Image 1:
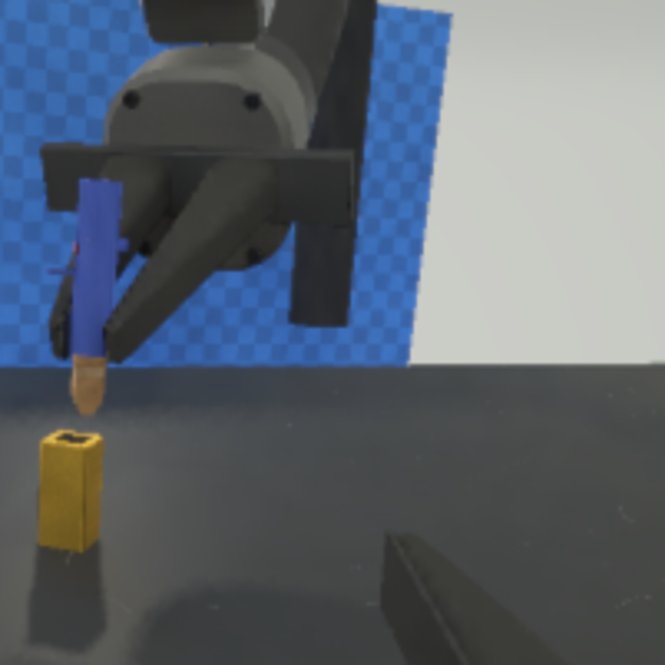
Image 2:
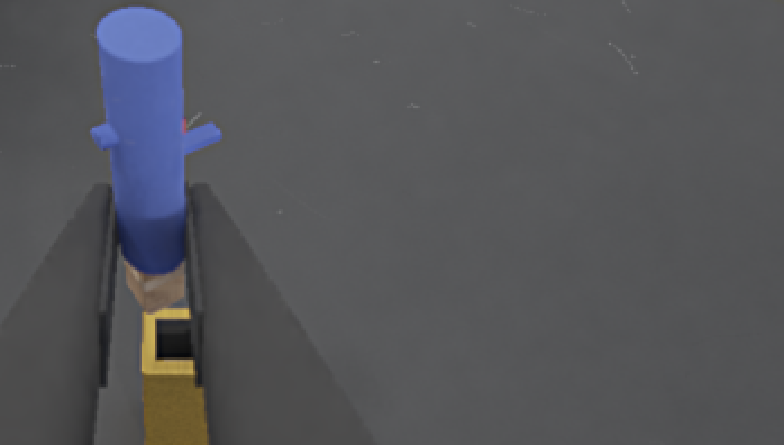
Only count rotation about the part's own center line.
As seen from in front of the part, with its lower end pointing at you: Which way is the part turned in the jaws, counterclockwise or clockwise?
clockwise
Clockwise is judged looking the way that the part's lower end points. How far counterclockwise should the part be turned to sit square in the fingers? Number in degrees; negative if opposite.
-28.5
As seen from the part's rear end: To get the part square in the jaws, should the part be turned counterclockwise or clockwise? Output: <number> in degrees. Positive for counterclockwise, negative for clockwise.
-28.5
